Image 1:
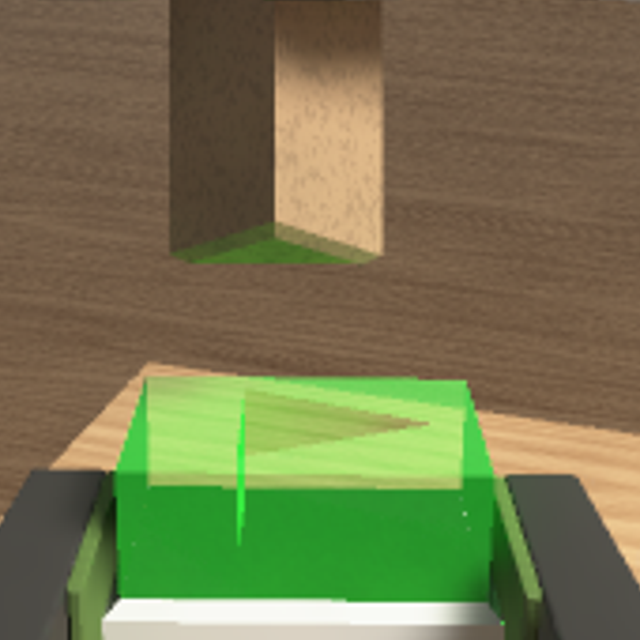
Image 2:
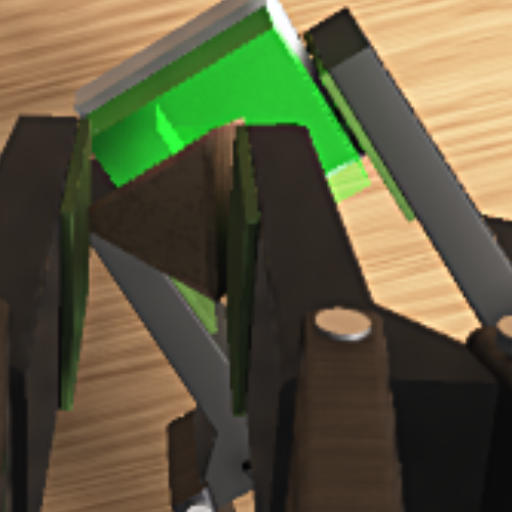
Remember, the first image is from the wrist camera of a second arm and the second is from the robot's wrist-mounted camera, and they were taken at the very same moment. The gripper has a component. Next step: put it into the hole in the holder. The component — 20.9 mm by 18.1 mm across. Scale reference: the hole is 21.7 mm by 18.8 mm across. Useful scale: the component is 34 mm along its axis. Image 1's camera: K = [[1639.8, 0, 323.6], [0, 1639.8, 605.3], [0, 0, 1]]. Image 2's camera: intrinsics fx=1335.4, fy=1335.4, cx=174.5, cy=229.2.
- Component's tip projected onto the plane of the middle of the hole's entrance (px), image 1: (275, 408)
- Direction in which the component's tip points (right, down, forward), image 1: [0.00, 1.00, 0.05]
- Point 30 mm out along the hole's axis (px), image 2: (246, 248)
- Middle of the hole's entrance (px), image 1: (305, 422)
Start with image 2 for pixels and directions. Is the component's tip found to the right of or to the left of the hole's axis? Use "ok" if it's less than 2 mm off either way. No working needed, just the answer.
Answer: Left
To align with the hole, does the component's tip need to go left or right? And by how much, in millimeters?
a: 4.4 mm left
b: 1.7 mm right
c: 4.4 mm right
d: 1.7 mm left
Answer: c
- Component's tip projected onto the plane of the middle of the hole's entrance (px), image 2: (198, 152)
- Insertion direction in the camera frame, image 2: [-0.04, -0.42, 0.91]
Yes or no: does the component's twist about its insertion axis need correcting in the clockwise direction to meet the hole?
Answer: Yes
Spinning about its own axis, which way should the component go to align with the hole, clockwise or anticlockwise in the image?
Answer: It should go clockwise.
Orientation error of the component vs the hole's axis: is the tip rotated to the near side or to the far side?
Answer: Far side
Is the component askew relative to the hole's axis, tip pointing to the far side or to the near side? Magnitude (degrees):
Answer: Far side, 19.6°
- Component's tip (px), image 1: (275, 255)
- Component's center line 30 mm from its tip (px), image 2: (169, 215)
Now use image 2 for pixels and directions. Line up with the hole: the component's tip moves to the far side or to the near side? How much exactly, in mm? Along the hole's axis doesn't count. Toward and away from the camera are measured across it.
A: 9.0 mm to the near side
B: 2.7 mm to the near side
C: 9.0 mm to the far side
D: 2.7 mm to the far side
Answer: D
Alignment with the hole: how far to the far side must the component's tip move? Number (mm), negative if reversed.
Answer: 2.7
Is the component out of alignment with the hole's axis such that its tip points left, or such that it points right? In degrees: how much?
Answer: Right, 8.4°
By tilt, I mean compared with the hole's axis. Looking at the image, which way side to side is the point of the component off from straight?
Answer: Right
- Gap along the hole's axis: 15.1 mm
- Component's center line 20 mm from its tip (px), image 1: (275, 42)
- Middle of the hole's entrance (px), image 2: (229, 163)
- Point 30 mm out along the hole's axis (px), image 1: (309, 99)
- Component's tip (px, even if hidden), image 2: (204, 191)
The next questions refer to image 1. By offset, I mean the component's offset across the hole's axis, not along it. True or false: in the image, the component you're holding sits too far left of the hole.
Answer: True
